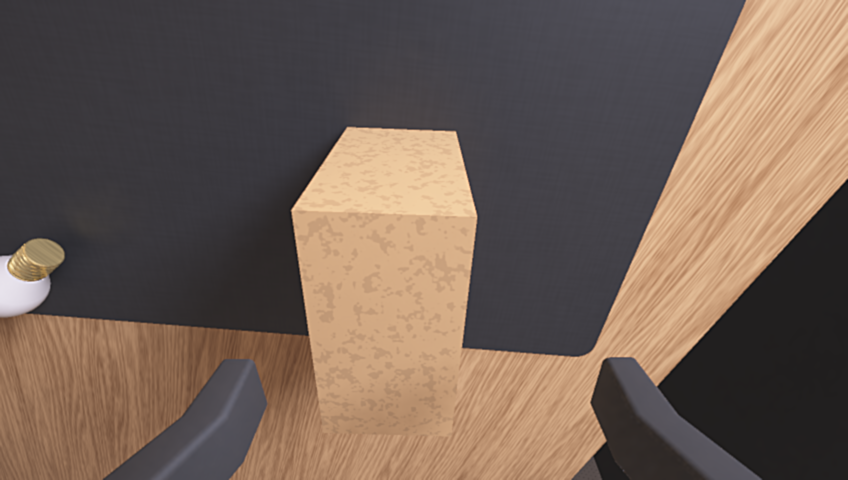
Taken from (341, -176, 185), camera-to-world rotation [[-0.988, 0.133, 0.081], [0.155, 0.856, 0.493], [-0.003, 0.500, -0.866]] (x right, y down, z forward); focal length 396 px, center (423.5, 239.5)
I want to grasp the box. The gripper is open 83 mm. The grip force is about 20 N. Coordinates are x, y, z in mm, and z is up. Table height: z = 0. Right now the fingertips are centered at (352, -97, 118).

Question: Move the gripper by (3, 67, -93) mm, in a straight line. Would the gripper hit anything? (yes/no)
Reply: yes

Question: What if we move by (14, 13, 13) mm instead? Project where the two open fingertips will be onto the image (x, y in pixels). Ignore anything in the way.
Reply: (206, 472) and (553, 471)

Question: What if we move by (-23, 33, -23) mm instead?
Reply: (386, 386) and (633, 385)

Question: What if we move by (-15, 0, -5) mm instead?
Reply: (324, 362) and (648, 360)

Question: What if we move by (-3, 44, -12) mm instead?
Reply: (329, 445) and (582, 444)

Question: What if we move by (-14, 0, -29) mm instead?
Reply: (339, 303) and (608, 301)

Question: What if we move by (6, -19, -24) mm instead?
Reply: (245, 269) and (545, 267)

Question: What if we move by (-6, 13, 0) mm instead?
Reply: (299, 415) and (614, 413)

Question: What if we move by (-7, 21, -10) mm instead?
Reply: (321, 402) and (601, 400)
